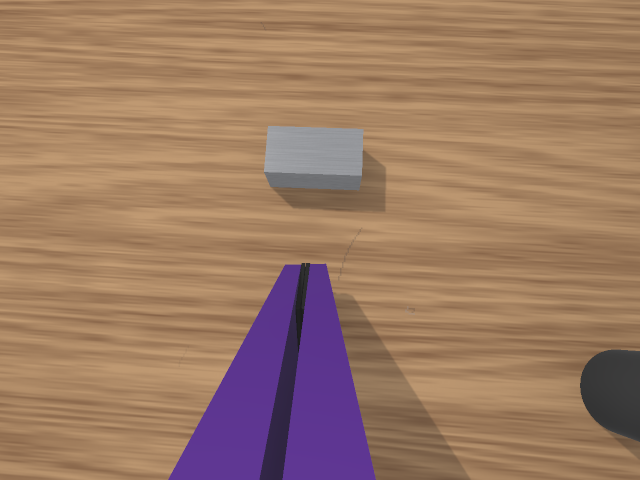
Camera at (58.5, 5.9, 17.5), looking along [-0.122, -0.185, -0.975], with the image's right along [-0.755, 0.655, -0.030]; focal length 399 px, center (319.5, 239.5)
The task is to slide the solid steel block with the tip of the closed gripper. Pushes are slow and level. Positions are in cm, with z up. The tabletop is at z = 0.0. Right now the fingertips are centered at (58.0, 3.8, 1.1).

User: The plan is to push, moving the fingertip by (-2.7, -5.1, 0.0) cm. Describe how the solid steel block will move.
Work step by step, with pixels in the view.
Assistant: The push goes from (306, 281) to (279, 155).
In the view, it goes mostly up.
The center of mass is at (314, 159).
The push's line passes left of the center of mass.
Pushing up, left of the center of mass, turns it clockwise.
Answer: It slides, and turns clockwise by about 40° (seen from above).

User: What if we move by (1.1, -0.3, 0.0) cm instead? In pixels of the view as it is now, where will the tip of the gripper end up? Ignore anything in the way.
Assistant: (282, 293)

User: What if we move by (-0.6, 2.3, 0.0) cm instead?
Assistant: (356, 314)

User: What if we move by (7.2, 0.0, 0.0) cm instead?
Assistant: (166, 403)
